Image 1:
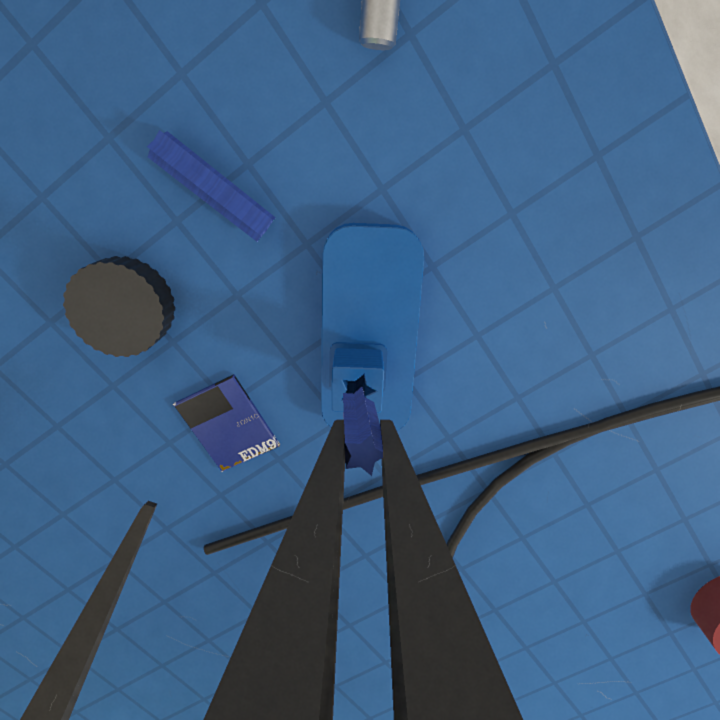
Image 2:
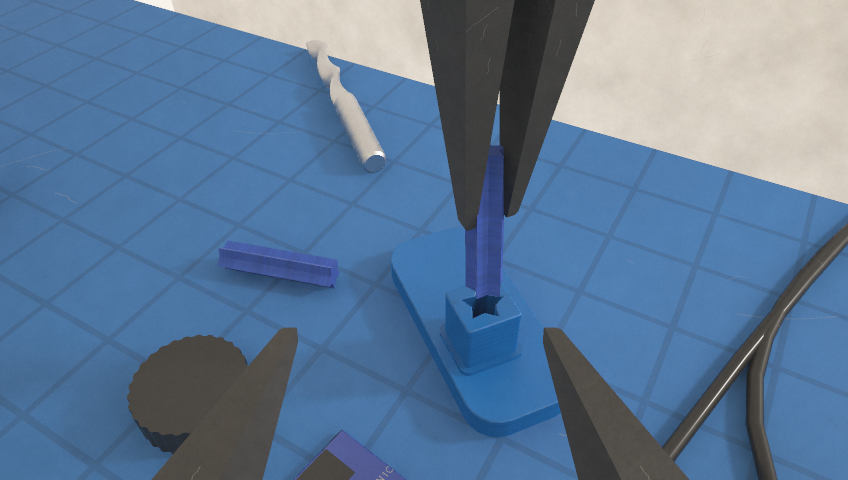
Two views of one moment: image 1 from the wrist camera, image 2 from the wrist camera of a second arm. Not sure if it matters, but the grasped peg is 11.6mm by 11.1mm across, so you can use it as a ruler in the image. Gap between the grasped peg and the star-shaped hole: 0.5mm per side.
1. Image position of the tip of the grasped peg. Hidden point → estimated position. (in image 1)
[356, 402]
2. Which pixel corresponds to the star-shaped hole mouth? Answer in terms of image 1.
[357, 390]
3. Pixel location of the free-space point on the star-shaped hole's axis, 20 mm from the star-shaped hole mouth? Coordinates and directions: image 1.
[356, 417]
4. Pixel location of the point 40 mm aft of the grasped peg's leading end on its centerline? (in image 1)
[362, 445]
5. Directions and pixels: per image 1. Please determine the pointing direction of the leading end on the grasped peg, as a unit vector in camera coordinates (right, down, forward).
[-0.05, -0.19, 0.98]
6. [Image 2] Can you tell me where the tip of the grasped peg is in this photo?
[485, 288]
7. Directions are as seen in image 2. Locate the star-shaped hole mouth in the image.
[483, 302]
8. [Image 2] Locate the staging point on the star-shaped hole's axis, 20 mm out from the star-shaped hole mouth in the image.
[486, 259]
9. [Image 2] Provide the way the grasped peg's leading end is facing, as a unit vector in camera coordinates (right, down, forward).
[0.05, 0.84, 0.55]
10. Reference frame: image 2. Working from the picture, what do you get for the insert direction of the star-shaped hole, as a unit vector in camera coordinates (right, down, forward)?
[0.02, 0.72, 0.70]
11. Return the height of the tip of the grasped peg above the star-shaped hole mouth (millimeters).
7.9 mm
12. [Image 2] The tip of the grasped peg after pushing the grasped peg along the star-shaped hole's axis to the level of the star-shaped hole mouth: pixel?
[483, 304]
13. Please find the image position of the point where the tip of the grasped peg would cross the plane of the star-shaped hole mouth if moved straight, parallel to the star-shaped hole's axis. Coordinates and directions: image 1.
[357, 392]
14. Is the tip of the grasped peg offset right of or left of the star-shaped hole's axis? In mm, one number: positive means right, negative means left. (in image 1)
-0.1
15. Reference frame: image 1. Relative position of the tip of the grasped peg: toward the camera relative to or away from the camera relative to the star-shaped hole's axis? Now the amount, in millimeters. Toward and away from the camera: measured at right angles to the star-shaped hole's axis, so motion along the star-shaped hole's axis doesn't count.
Away, 0.7 mm
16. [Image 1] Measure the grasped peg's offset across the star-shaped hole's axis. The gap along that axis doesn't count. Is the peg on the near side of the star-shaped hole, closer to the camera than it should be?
No
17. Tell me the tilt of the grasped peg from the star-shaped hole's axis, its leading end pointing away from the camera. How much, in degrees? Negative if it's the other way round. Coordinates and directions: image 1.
11
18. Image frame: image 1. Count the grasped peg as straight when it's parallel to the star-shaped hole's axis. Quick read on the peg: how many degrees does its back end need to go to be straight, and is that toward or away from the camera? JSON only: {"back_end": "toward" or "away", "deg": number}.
{"back_end": "away", "deg": 11}
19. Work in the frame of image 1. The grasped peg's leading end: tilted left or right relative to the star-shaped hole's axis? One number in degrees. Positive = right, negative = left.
-3
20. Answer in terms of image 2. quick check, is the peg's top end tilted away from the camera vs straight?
yes
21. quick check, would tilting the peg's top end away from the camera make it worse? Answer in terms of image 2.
yes
